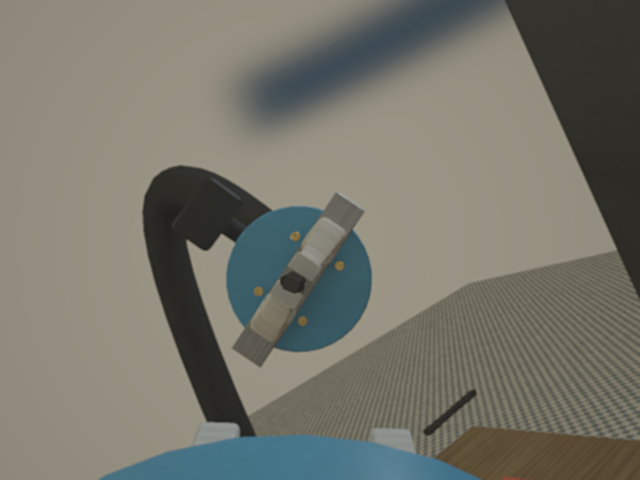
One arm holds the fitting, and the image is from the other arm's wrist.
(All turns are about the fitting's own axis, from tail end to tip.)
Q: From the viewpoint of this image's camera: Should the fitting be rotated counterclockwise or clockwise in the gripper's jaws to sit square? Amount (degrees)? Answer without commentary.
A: 11.7 deg clockwise
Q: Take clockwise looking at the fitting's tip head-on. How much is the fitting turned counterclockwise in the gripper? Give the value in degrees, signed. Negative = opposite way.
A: 11.7
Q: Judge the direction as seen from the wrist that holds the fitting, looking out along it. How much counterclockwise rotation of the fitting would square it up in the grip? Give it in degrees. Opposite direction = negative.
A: 11.7
